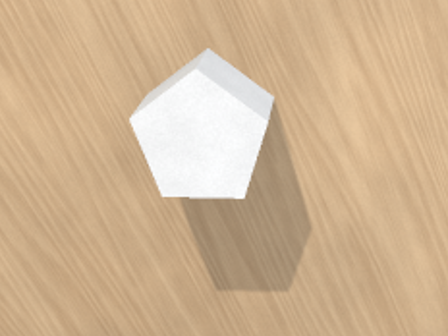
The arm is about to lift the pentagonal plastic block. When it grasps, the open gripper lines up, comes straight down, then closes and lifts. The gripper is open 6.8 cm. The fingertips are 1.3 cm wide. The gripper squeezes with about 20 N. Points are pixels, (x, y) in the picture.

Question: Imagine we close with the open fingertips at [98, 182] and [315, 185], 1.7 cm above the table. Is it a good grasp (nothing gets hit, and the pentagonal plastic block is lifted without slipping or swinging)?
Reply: Yes.
